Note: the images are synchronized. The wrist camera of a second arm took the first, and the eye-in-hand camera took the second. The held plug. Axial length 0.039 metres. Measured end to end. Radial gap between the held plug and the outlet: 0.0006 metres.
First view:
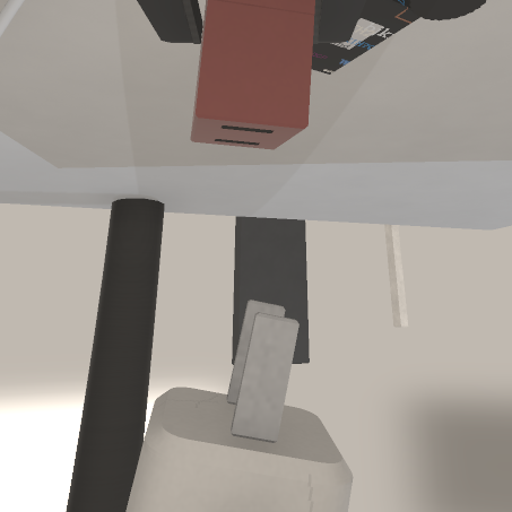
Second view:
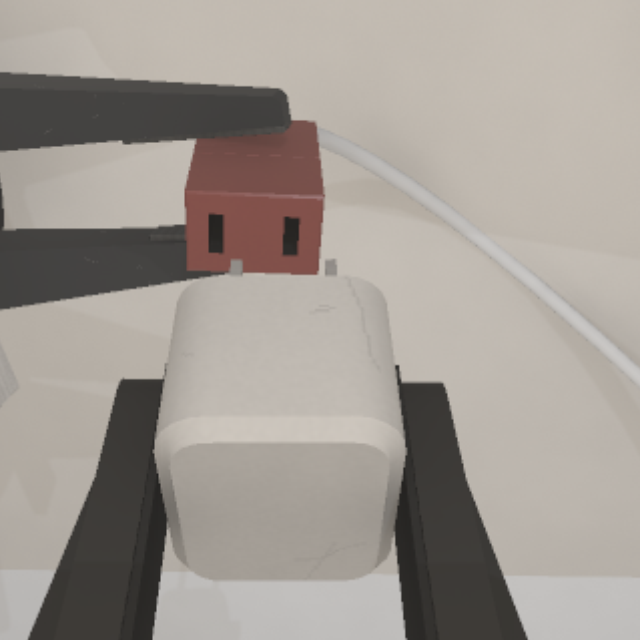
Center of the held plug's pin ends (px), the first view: (271, 309)
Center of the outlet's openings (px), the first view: (241, 136)
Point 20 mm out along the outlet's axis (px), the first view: (229, 271)
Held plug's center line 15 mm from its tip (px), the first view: (249, 416)
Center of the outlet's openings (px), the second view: (253, 235)
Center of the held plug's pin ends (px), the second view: (283, 275)
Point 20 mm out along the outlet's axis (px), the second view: (250, 298)
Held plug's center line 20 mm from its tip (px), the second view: (282, 381)
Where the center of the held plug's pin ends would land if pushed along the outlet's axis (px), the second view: (282, 195)
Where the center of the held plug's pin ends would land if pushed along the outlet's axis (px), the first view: (283, 144)
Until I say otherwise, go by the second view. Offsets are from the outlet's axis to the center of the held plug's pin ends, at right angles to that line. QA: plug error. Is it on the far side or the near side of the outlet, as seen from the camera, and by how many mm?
Near side, 7.5 mm
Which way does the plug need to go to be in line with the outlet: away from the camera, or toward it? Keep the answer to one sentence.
It needs to go away from the camera.
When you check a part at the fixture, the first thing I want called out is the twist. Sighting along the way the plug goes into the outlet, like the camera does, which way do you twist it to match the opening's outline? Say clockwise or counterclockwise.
clockwise
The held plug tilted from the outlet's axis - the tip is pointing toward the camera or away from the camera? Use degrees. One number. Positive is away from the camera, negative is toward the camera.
-8
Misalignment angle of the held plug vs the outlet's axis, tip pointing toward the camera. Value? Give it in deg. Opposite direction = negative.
+8
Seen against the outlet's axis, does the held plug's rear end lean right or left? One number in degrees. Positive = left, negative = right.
+1
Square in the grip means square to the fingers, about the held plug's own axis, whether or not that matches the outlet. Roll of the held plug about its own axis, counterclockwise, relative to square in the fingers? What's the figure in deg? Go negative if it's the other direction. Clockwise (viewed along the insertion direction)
+1
